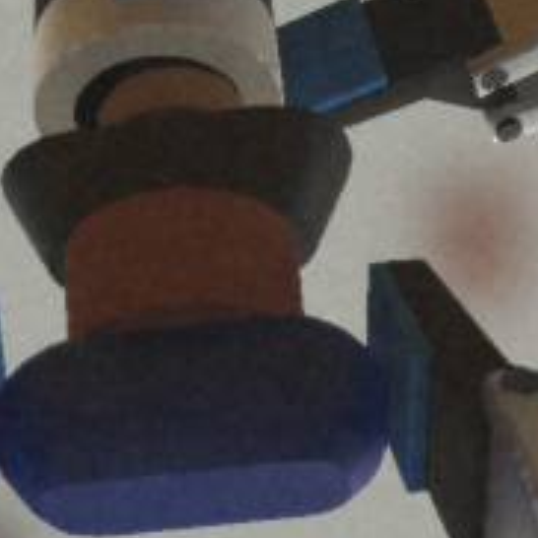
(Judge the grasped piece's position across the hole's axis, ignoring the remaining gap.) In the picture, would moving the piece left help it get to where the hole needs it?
Yes
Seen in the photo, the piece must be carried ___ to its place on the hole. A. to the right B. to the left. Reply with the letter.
B
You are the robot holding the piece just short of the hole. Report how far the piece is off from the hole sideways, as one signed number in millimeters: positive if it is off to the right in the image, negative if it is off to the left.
+2.0 mm
